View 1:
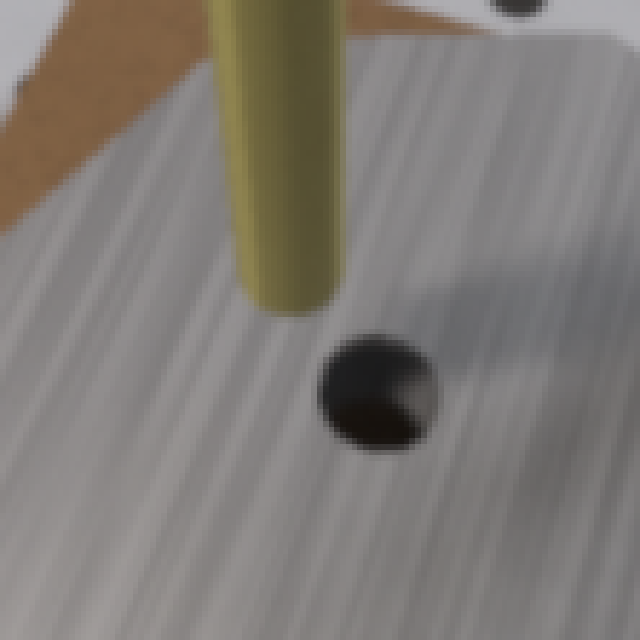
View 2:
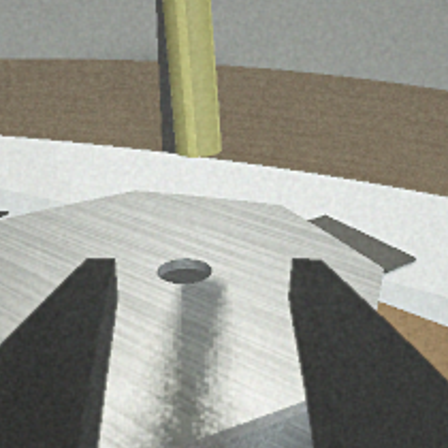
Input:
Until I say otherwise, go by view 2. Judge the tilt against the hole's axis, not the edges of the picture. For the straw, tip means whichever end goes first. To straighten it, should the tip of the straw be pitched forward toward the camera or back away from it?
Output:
The tip should be pitched back away from the camera.
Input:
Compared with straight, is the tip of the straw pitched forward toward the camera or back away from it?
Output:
The tip is pitched forward toward the camera.
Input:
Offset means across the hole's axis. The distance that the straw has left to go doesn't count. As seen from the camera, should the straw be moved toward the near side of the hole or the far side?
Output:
near
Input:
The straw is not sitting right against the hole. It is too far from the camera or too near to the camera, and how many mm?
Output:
Too far from the camera, by 8.5 mm.
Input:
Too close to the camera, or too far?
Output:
Too far.
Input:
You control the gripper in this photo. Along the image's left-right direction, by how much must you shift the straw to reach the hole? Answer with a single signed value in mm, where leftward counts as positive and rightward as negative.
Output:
+4.3 mm
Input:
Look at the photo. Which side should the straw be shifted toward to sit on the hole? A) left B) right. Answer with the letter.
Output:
A
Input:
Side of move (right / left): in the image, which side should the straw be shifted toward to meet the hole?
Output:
Left
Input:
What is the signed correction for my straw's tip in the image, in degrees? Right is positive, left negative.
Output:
-2.9°
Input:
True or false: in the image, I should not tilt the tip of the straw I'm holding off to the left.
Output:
False
